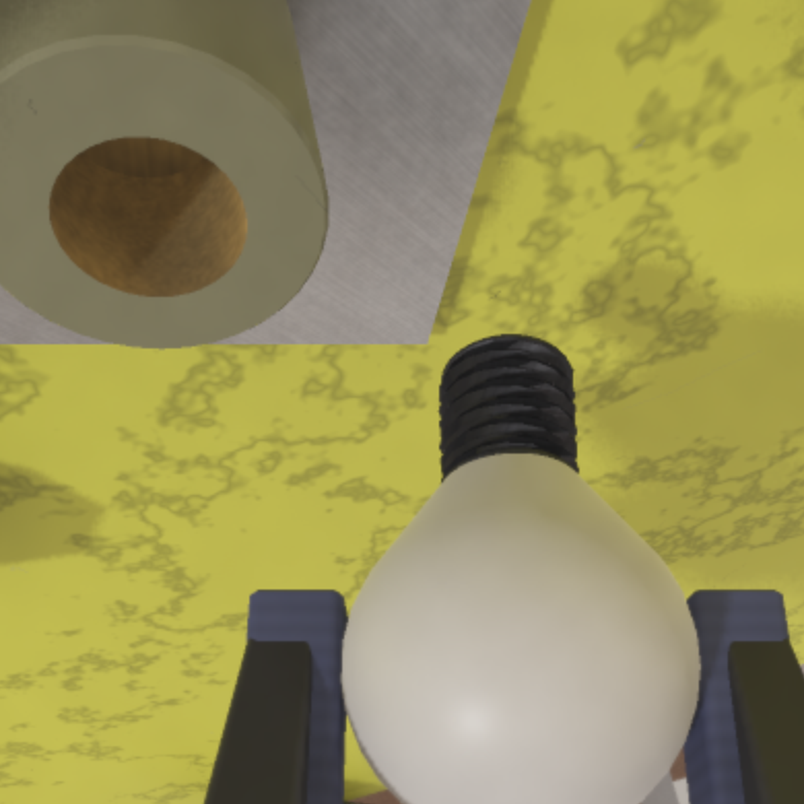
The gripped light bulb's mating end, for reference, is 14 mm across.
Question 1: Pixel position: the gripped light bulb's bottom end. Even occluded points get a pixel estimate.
[505, 377]

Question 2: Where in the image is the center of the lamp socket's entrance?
[151, 224]

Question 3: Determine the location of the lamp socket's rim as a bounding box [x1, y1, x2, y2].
[49, 136, 246, 296]

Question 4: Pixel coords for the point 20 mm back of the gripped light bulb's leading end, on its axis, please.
[512, 549]

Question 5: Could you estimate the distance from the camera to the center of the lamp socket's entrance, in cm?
8.0 cm

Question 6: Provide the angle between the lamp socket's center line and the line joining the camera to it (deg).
42

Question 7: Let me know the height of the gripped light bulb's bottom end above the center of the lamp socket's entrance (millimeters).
3

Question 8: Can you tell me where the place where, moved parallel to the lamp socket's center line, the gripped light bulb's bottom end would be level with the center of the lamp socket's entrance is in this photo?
[500, 357]

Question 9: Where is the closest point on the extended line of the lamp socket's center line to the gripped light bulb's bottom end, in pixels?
[154, 249]

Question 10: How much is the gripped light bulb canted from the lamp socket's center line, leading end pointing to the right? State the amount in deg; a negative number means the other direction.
11

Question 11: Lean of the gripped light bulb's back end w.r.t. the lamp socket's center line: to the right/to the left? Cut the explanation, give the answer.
left

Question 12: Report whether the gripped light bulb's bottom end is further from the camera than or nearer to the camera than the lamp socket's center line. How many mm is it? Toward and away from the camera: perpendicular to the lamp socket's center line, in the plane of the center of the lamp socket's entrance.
24 mm further

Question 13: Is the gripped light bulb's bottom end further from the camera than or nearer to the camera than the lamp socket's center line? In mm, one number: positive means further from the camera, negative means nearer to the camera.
24

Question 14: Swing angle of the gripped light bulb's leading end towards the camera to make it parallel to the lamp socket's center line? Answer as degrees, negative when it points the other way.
1
